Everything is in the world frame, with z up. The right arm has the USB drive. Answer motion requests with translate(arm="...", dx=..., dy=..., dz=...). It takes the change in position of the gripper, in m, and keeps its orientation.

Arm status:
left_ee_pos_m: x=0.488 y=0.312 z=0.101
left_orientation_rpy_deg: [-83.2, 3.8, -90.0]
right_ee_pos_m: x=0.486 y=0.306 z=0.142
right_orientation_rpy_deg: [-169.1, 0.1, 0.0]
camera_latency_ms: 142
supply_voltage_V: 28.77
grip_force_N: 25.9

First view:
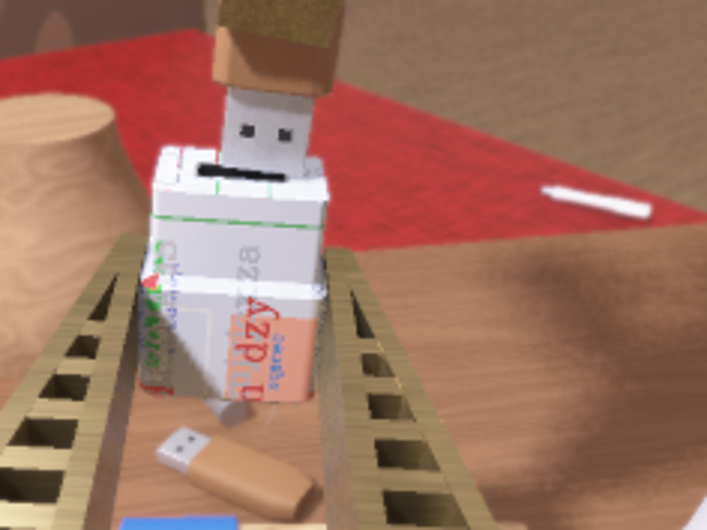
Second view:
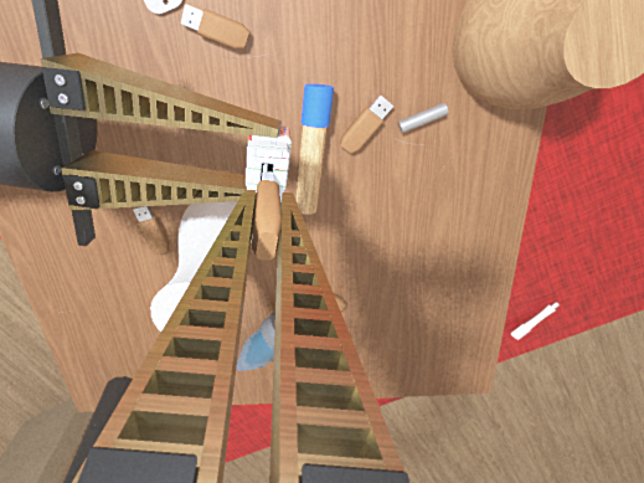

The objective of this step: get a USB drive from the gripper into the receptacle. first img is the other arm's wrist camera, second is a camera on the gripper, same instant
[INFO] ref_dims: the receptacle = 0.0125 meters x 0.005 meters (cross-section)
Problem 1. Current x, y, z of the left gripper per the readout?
x=0.488 y=0.312 z=0.101
